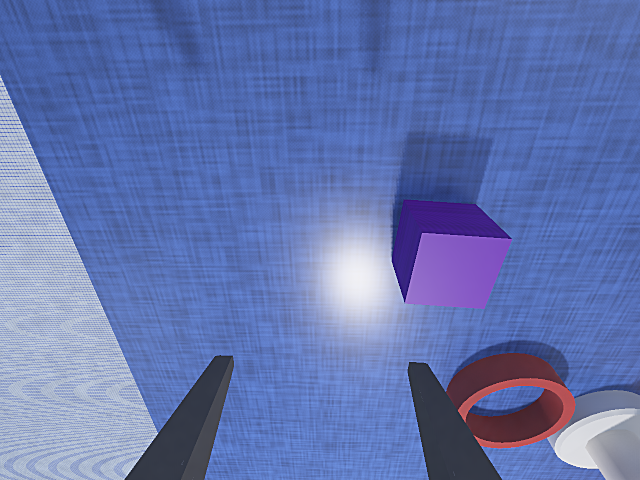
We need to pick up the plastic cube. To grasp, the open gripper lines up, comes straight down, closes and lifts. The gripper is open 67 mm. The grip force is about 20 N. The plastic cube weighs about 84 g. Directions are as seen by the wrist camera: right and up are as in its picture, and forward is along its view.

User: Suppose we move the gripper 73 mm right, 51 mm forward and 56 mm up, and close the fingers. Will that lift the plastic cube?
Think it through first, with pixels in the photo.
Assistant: Open fingertips: [393, 221] and [517, 225]
Their height above the table: 30 mm
Way in: clear.
The fingers overlap it by 15 mm from their tips.
Width at the pads: 45 mm
Once gripped, the pads press on it head-on.
Weight: about 84 g
Center of mass: [442, 251], 22 mm horizontally from the middle of where it's gripped
The pads can hold that.
Answer: Yes

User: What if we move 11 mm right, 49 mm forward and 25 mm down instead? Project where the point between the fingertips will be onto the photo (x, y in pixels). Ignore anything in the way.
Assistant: [341, 374]

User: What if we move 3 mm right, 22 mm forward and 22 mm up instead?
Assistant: [326, 296]

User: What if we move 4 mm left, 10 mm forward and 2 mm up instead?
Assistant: [310, 348]

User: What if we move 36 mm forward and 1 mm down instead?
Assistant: [320, 336]
